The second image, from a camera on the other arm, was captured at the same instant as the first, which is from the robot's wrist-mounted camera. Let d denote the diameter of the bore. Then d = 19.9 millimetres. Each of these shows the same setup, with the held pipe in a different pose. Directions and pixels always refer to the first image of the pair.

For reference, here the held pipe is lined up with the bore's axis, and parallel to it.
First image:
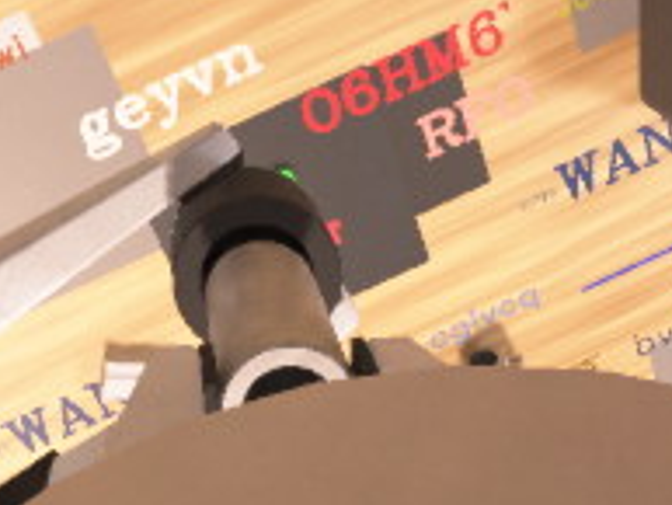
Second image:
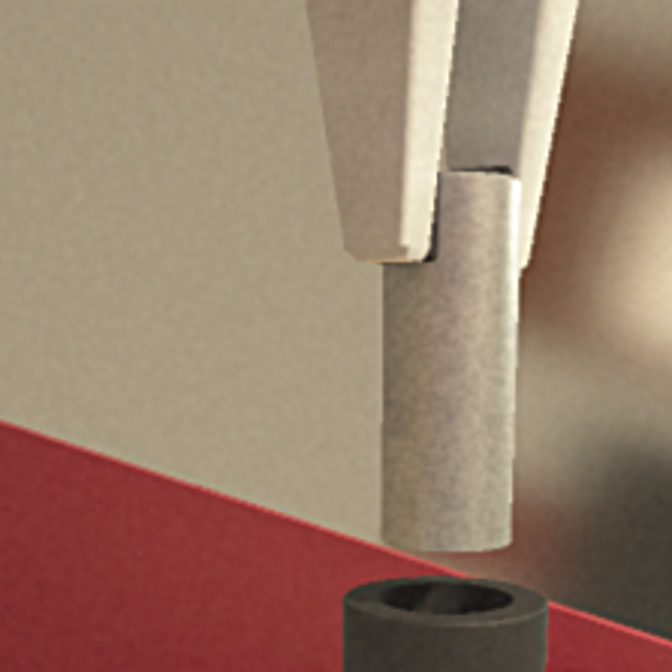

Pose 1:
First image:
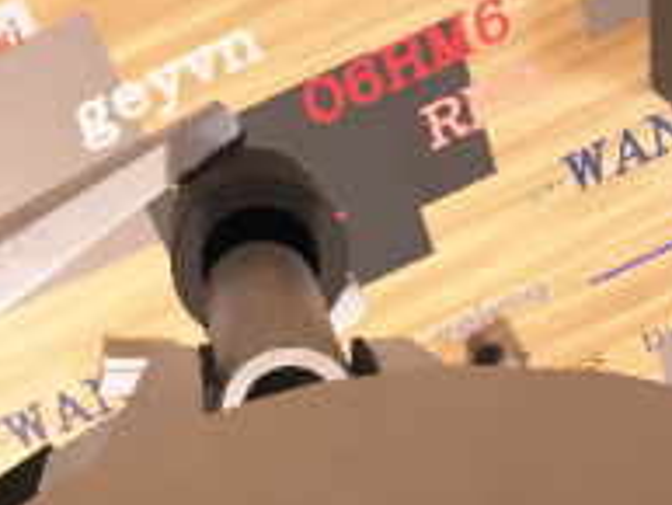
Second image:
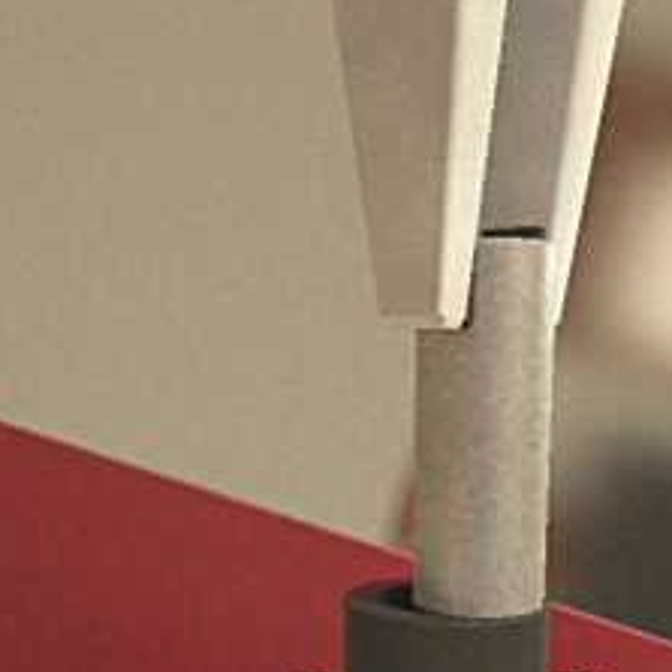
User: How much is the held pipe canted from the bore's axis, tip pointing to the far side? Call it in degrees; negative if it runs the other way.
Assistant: 0
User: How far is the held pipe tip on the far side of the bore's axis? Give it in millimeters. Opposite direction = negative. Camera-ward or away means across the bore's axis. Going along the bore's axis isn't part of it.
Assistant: 5.2
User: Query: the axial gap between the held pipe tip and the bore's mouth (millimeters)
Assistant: 0.1

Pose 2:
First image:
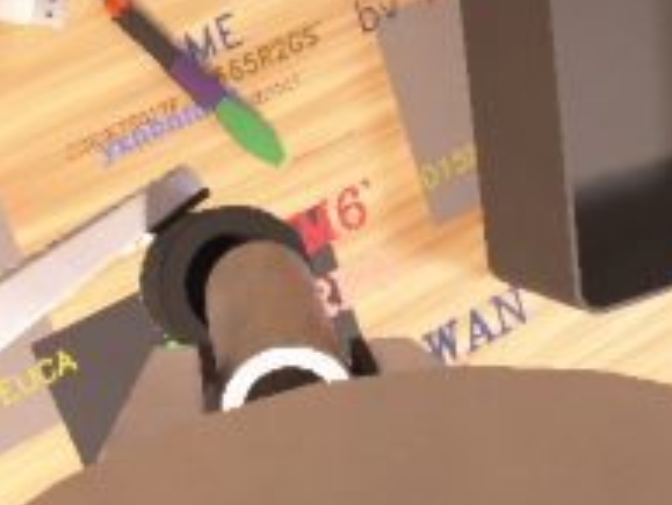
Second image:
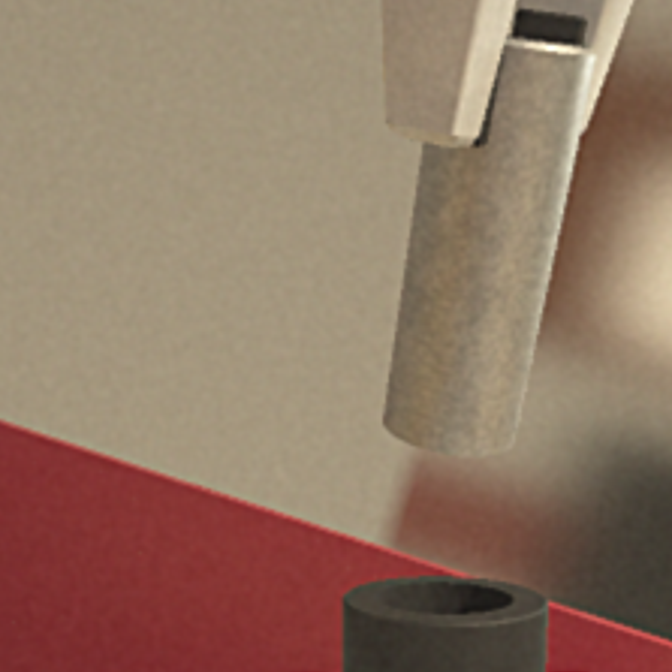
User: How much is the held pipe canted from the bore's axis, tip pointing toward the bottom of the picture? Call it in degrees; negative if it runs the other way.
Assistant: -16
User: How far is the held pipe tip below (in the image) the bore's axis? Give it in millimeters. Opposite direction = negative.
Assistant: 1.1
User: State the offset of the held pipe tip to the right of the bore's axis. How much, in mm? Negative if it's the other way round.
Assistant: -1.5
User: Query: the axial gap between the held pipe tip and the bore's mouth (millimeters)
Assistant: 24.1

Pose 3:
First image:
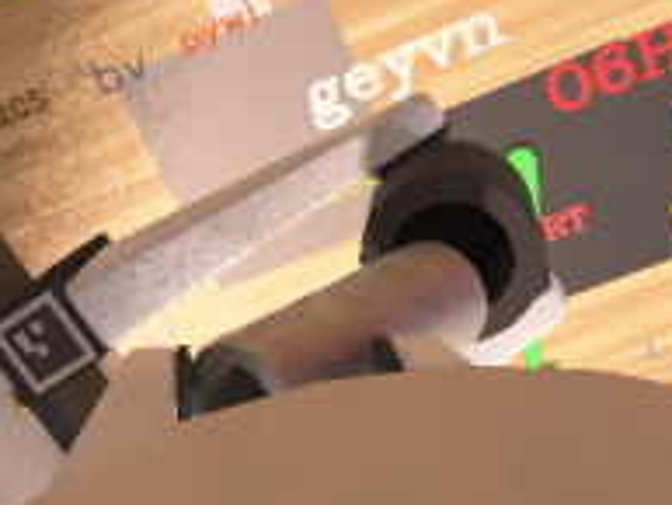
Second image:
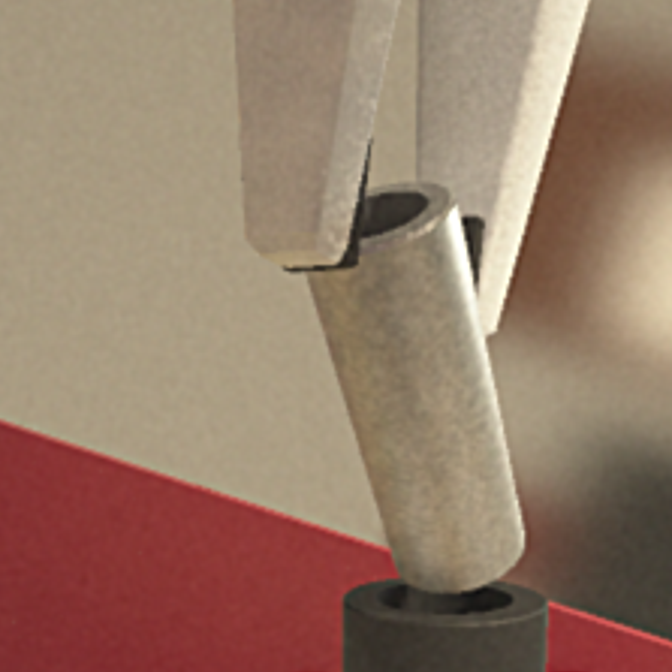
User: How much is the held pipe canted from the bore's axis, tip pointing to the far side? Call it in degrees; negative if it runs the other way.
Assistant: -2
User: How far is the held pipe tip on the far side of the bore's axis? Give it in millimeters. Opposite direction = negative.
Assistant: 3.5
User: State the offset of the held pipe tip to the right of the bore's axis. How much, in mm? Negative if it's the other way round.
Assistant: -2.5
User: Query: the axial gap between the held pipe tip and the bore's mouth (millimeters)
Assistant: 7.9
